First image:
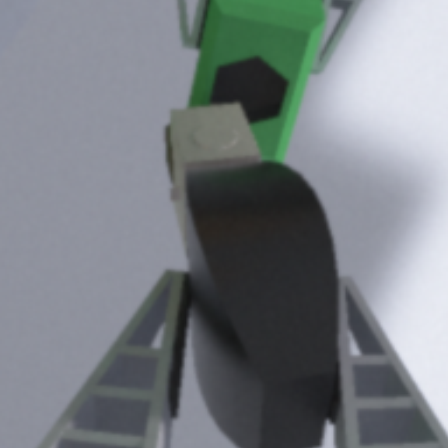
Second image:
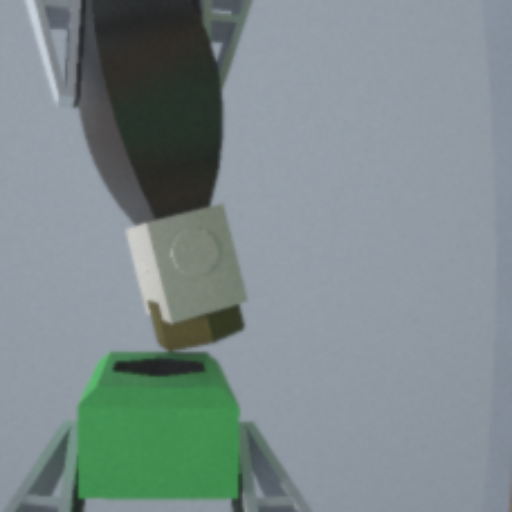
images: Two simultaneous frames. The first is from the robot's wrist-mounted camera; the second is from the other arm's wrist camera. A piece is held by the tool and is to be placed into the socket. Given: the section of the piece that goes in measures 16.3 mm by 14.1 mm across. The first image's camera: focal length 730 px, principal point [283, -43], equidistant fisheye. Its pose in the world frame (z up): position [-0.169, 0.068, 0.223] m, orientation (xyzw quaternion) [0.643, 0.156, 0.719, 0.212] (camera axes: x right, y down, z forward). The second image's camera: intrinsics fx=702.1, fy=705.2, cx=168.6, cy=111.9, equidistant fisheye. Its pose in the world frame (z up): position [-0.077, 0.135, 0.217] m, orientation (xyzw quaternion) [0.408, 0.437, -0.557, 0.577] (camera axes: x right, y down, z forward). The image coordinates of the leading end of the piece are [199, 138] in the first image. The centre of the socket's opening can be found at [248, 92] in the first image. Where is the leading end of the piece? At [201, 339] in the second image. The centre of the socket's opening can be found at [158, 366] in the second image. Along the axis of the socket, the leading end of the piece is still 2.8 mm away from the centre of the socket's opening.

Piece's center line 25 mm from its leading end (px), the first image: [225, 220]
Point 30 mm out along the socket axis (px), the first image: [246, 181]
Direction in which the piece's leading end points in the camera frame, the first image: [-0.27, -0.36, 0.90]
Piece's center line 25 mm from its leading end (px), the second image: [166, 201]
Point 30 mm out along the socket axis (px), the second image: [159, 179]
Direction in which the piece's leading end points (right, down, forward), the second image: [0.25, 0.96, -0.16]
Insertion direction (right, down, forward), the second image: [0.00, 0.99, -0.17]
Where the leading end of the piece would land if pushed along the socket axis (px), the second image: [201, 354]
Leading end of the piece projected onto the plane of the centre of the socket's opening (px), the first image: [200, 131]
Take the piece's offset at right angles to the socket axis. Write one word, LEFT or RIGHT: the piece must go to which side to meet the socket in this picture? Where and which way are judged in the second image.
LEFT
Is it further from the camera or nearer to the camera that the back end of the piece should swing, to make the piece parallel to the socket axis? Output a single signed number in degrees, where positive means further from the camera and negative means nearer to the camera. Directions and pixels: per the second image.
1
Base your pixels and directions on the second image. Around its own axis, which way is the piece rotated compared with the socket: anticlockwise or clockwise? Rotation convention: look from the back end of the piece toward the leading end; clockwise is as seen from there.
Anticlockwise
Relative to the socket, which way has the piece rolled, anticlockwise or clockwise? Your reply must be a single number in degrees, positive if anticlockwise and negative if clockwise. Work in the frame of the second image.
11
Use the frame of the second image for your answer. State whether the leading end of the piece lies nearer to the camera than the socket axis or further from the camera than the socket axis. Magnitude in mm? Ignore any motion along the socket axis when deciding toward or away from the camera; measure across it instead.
11.4 mm further
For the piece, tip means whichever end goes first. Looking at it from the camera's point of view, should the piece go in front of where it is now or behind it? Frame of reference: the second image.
front
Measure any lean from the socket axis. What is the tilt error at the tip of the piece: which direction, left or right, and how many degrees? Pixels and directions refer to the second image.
Right, 14°
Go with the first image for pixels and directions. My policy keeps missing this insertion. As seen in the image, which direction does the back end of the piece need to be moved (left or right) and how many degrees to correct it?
Left, 14 degrees
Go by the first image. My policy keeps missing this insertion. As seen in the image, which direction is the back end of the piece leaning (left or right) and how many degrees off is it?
Right, 14 degrees
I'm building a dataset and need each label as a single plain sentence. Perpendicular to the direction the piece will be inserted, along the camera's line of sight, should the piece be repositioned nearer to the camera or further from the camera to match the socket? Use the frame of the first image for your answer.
It should be repositioned nearer to the camera.
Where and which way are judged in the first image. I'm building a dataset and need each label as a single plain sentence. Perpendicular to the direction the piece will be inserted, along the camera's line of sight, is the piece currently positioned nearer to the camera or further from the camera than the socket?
It is positioned further from the camera.
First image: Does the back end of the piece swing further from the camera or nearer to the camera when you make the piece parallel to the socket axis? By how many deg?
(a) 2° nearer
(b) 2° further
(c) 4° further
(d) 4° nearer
a
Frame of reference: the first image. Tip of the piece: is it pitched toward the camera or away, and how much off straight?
Toward, 2°
